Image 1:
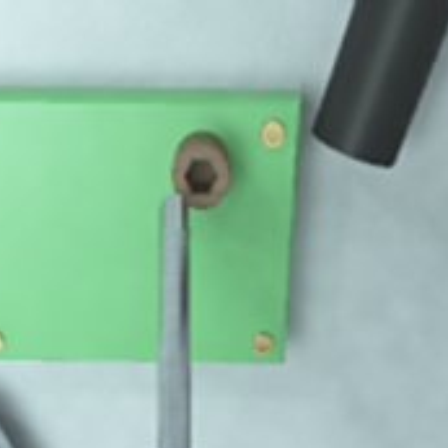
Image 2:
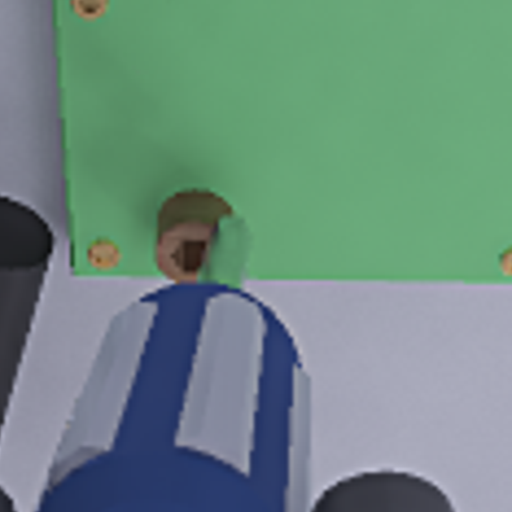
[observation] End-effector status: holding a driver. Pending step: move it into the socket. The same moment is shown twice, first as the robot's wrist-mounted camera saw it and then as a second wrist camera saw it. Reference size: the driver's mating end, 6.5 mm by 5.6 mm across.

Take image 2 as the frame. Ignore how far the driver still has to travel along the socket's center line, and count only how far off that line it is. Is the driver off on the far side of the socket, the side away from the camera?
No

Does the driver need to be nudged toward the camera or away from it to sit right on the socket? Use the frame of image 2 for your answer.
Away from it

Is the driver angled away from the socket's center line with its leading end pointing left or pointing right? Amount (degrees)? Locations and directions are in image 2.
Right, 3°

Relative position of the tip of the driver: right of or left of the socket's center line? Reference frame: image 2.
Right

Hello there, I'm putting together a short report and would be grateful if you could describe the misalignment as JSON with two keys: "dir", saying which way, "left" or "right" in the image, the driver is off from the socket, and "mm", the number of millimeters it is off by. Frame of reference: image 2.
{"dir": "right", "mm": 5}

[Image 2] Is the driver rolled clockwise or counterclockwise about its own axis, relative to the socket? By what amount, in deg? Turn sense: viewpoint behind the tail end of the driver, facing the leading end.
0°

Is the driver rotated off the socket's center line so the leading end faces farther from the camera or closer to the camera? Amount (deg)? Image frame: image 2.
Farther, 23°
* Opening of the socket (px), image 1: (200, 177)
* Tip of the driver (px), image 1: (173, 205)
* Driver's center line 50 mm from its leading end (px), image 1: (174, 398)
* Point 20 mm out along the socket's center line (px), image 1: (198, 209)
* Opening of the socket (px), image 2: (194, 256)
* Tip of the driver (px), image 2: (231, 234)
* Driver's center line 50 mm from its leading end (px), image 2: (211, 328)
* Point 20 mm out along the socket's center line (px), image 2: (189, 340)
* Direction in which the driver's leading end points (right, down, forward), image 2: [0.05, -0.41, 0.91]
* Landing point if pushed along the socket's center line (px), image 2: (231, 230)
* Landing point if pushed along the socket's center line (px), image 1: (174, 203)
